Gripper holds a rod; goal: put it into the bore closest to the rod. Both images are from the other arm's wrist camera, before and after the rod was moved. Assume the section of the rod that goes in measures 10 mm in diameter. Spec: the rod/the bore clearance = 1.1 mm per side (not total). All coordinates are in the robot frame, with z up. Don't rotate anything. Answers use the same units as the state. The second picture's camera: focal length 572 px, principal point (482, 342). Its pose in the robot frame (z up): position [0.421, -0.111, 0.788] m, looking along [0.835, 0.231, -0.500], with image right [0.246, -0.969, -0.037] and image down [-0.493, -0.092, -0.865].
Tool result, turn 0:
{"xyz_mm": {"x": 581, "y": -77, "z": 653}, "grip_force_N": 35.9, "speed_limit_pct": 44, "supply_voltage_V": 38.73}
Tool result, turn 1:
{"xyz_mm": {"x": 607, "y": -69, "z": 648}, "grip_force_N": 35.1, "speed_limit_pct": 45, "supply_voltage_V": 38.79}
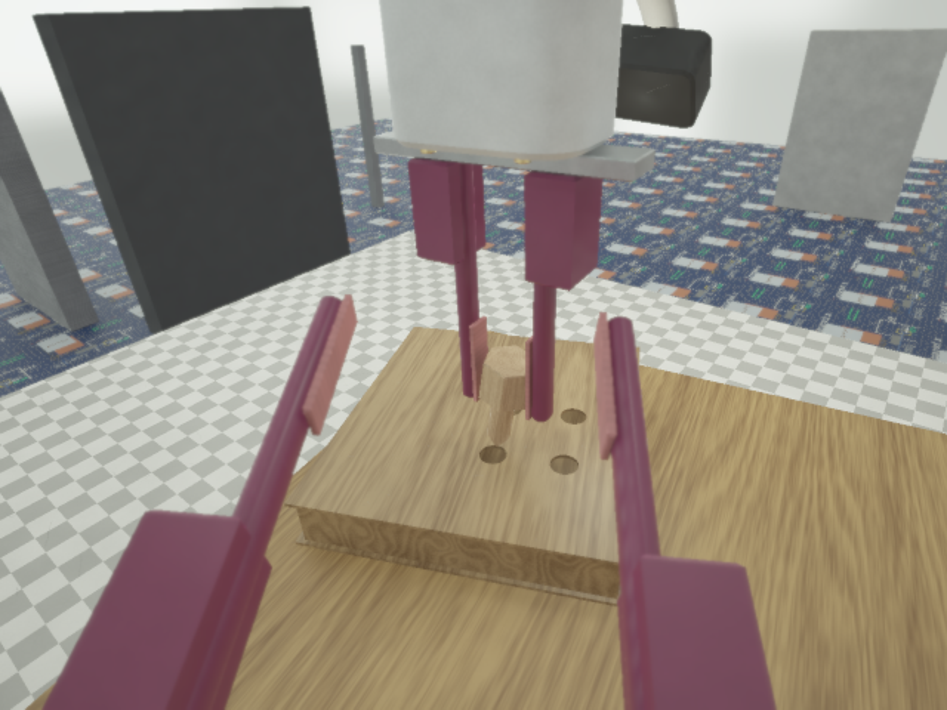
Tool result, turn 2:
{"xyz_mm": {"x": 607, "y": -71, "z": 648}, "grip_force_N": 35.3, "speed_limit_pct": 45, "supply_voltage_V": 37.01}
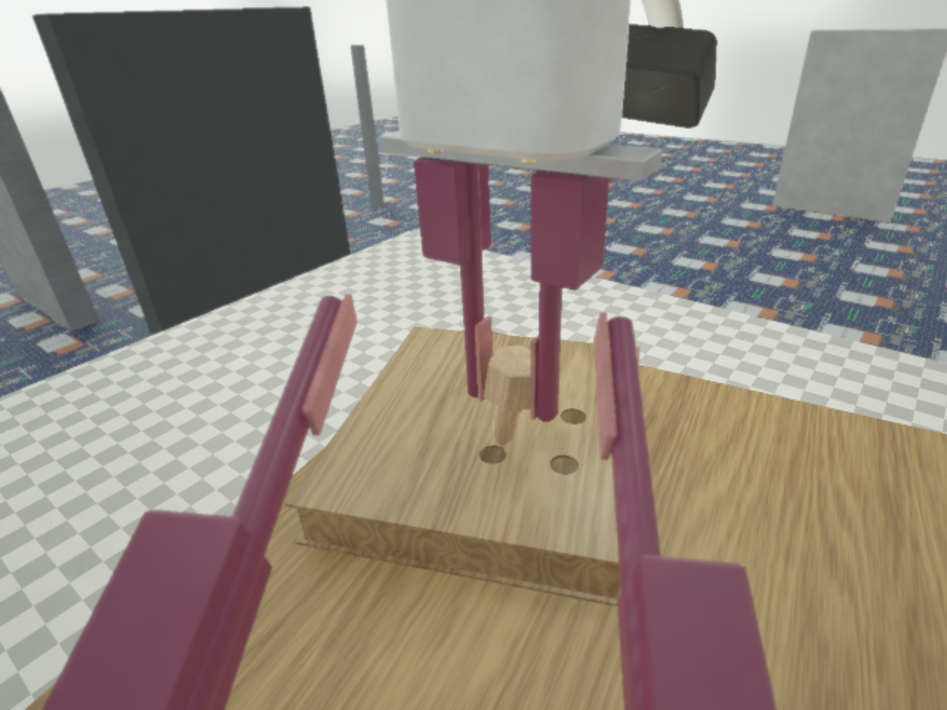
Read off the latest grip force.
35.3 N

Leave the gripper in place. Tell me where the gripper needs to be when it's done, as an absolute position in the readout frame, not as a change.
{"x": 607, "y": -71, "z": 648}
